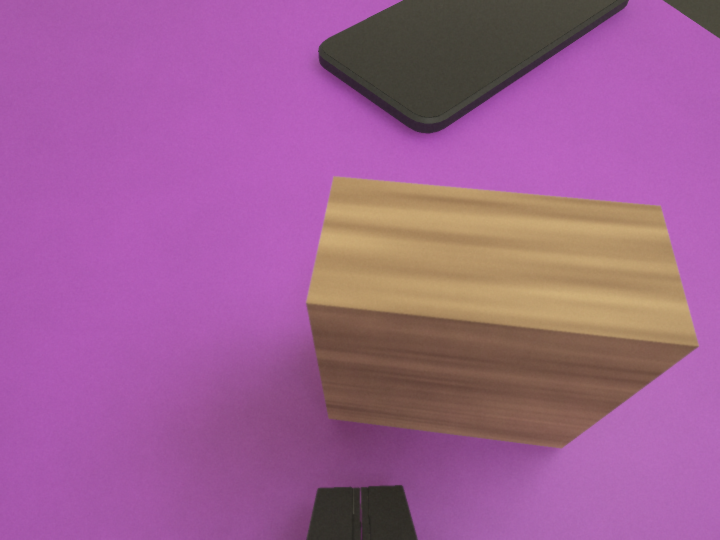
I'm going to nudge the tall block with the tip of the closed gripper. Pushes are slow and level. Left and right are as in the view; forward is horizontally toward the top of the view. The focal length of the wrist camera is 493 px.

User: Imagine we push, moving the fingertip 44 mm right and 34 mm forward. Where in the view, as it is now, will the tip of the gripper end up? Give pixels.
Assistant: [517, 379]

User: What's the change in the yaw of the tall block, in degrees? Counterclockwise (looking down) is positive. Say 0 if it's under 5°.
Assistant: 20
